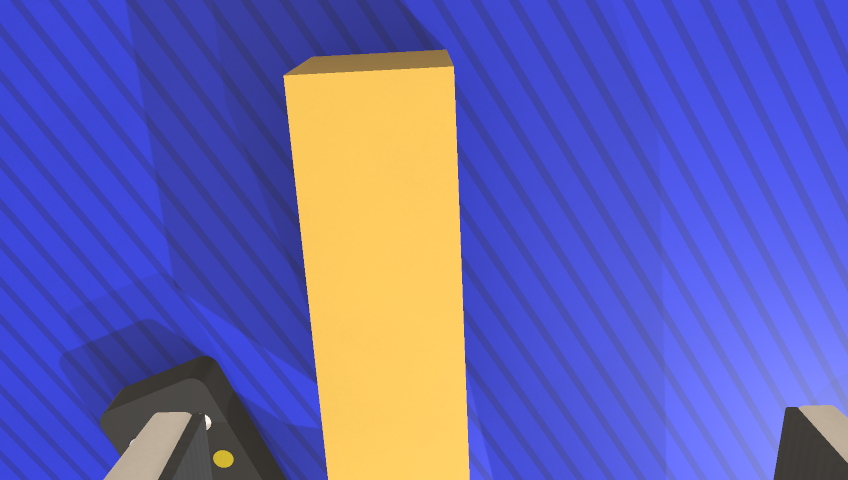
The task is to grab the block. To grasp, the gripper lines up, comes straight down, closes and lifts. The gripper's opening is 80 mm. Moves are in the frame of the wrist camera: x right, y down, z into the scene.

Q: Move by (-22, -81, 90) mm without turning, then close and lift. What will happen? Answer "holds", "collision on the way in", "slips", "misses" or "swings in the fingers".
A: holds

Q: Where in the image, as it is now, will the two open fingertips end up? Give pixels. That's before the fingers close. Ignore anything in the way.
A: (227, 61) and (531, 58)

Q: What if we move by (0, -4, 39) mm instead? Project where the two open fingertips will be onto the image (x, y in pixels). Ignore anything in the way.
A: (270, 391) and (678, 386)
